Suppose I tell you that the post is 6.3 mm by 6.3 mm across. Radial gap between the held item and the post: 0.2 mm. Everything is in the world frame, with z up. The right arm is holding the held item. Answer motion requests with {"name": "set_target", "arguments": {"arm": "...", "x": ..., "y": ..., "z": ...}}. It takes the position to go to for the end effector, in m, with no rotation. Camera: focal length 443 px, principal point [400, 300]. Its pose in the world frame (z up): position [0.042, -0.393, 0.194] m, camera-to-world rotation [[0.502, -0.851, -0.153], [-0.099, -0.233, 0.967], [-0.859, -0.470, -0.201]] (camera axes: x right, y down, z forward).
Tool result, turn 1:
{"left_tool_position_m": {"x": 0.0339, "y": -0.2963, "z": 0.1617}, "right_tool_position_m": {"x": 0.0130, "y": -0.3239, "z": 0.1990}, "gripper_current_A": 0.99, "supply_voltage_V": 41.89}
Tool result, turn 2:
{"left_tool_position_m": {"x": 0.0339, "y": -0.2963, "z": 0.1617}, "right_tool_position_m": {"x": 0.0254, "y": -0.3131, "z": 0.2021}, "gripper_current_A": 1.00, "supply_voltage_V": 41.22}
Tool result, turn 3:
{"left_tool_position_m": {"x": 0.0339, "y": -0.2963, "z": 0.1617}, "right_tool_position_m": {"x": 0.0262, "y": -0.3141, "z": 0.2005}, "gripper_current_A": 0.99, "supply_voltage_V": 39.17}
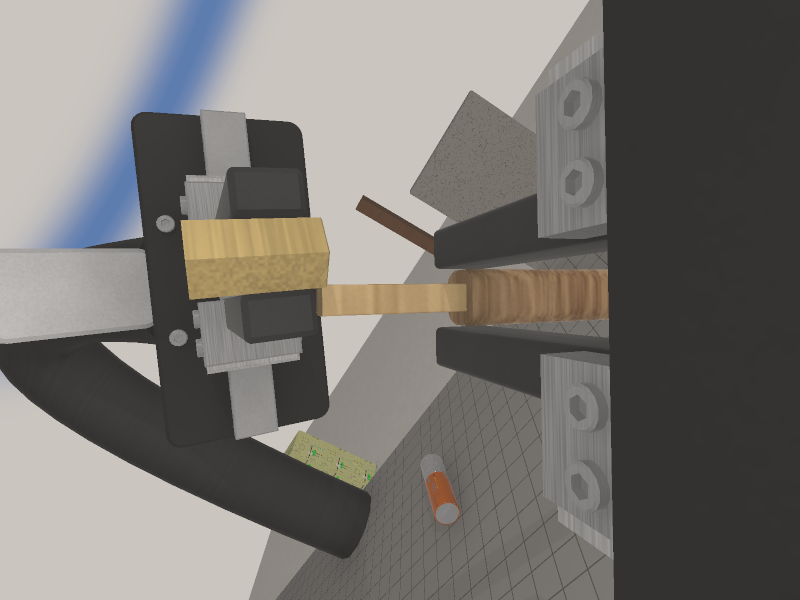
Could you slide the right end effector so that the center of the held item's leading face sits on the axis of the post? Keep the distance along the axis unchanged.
{"name": "set_target", "arguments": {"arm": "right", "x": 0.0166, "y": -0.3108, "z": 0.1967}}
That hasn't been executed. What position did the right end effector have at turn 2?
{"x": 0.0254, "y": -0.3131, "z": 0.2021}
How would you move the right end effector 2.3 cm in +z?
{"name": "set_target", "arguments": {"arm": "right", "x": 0.0262, "y": -0.3141, "z": 0.2235}}
